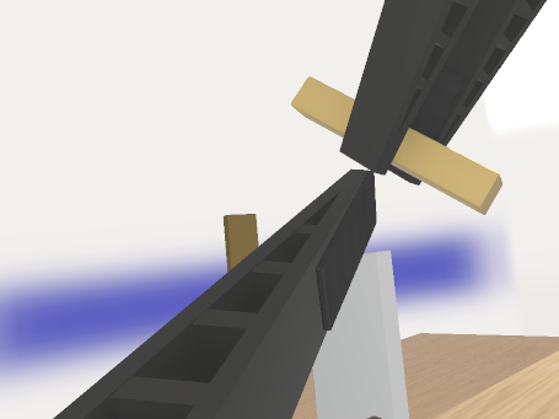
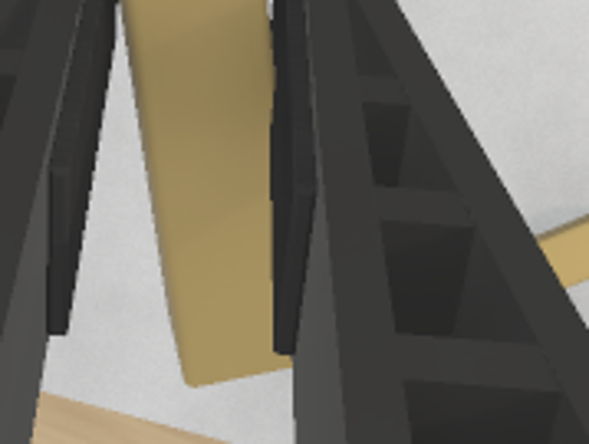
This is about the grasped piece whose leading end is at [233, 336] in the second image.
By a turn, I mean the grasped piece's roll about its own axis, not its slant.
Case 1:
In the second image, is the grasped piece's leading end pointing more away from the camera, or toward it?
Away
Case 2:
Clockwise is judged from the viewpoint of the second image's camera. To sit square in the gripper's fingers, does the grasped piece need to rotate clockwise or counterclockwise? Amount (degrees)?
Clockwise, 13°
